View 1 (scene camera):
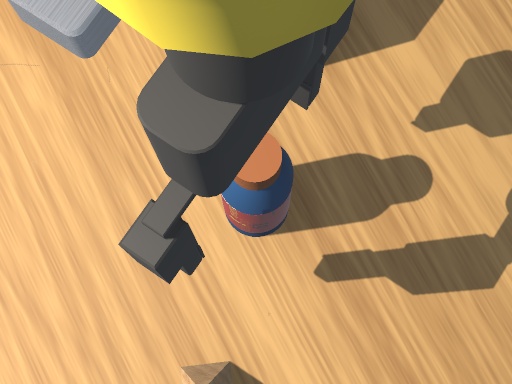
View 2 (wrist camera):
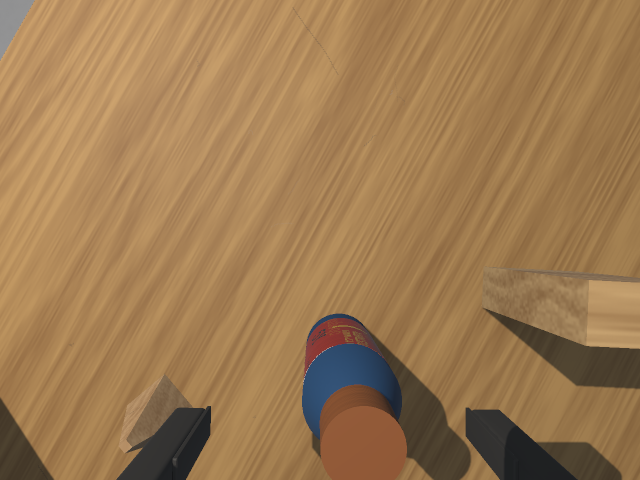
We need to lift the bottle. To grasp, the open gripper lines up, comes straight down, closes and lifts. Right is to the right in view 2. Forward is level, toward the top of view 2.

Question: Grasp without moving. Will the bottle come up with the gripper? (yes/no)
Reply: yes
